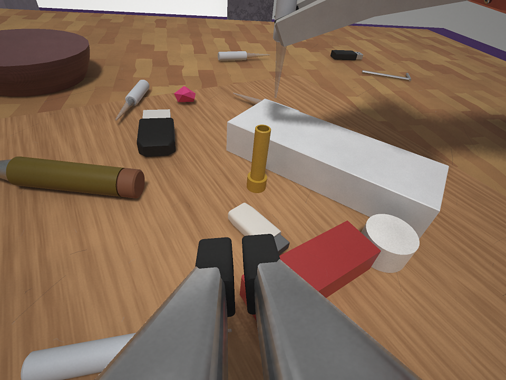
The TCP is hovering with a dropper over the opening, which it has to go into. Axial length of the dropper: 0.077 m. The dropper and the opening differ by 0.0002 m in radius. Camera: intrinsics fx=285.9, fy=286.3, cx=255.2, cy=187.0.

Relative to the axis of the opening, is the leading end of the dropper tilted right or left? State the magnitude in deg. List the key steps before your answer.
Leading end at [275, 97]
50 mm back along its center line: [284, 16]
If it were straight, that would be at [286, 16]
The difference has a component of 2.0 px left
At about 1.7 px/mm, that's 2.0 / 1.7 = 1.2 mm
Its tail end leans asin(1.2 / 50) = 1° that way, so its leading end points right
Answer: 1° right
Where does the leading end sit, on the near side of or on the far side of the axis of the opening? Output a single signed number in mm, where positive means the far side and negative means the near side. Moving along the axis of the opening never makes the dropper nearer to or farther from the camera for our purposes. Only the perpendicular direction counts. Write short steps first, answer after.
Leading end at [275, 97], opening at [263, 128]
Gap along the axis ≈ 3.2 mm
Pushed straight in, it lands at [274, 101]
Its miss has a component of 27.5 px to the far side
Scale that way ≈ 0.7 px/mm
Offset = 27.5 / 0.7 = 39.3 mm
Answer: 39.3
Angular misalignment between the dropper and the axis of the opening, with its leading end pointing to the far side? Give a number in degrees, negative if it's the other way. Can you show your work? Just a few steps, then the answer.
If it were straight, the dropper would be seen about 66° from end-on
It's seen about 65° from end-on
Its tail end leans 66 - 65 = 1° to the near side, so its leading end points to the far side
Answer: 1
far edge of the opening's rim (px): [263, 125]
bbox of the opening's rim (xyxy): [257, 125, 269, 131]
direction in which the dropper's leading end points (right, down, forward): [-0.06, 0.74, 0.67]
